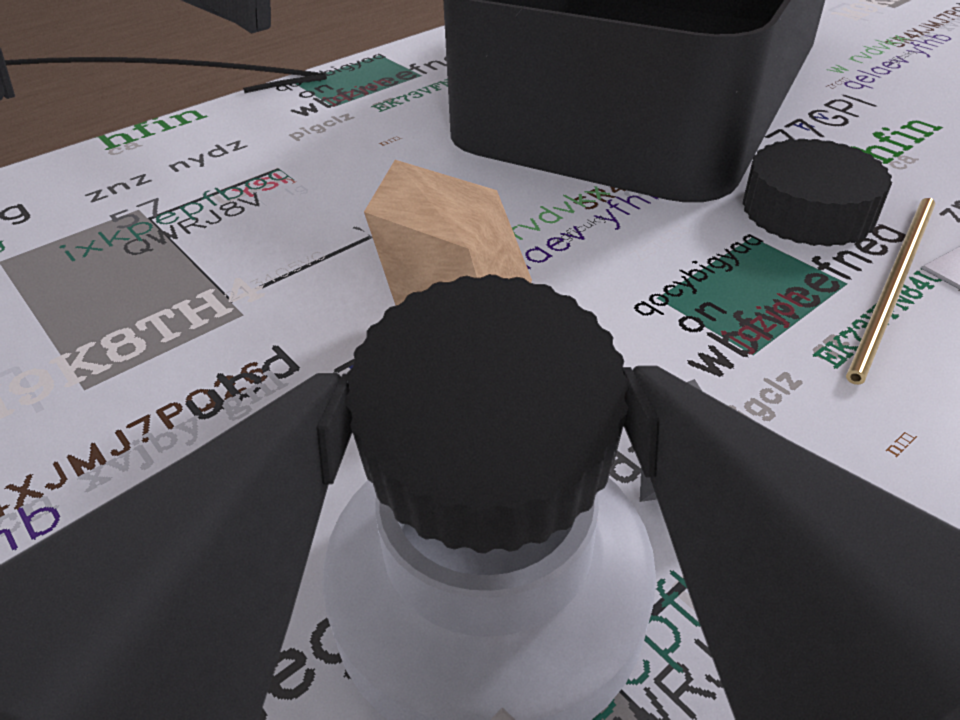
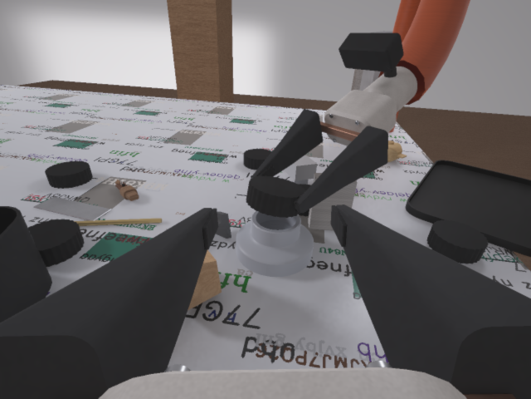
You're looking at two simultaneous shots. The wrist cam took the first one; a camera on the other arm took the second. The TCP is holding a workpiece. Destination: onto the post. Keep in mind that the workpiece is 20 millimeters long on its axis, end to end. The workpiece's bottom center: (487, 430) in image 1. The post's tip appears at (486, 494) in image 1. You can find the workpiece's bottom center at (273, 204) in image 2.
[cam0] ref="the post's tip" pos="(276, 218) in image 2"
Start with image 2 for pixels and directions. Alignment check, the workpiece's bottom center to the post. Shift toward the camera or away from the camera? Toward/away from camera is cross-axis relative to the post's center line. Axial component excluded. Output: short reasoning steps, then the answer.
Image 2: bottom at (273, 204), post at (276, 218)
Image 1: bottom at (487, 430), post at (486, 494)
Let g be the gap along the axis, d the offset away from image 2's camera, and s the offset to the right in image 2
s ≈ -3.4 mm
In image 2 it looks 13.3 mm out along the axis: 0.84 g + 0.55 d = 13.3
In image 1 it looks 13.7 mm out along the axis: 0.6 g - 0.56 d - 0.57 s = 13.7
Solving: g = 17.4 mm, d = -2.4 mm
Answer: away
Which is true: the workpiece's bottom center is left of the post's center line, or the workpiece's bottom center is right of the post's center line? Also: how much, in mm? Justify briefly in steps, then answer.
Bottom at (273, 204), post at (276, 218)
Gap along the axis ≈ 17.3 mm
Pushed straight on, it lands at (272, 219)
Its miss has a component of 3.3 px left
Scale that way ≈ 0.97 px/mm
Offset = 3.3 / 0.97 = 3.4 mm
Answer: left, 3.4 mm
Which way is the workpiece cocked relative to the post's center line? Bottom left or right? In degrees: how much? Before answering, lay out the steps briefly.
Bottom at (273, 204)
20 mm back along its center line: (277, 186)
If it were straight, that would be at (274, 186)
The difference has a component of 2.9 px right
At about 1.03 px/mm, that's 2.9 / 1.03 = 2.8 mm
Its tail end leans asin(2.8 / 20) = 8° that way, so its bottom points left
Answer: left, 8 degrees
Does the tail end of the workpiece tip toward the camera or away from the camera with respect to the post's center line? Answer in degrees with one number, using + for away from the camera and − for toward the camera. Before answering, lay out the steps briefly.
If it were straight, the workpiece would be seen about 60° from end-on
It's seen about 68° from end-on
Its tail end leans 68 - 60 = 8° away from the camera, so its bottom points toward the camera
Answer: 8
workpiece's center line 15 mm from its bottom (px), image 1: (486, 393)
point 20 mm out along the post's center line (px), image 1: (484, 436)
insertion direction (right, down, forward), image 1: [0.02, 0.73, 0.68]
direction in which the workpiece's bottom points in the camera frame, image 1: [0.02, 0.58, 0.81]
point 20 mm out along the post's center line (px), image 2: (277, 201)
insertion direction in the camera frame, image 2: [-0.05, 0.86, 0.50]
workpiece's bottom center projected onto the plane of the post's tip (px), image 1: (489, 480)
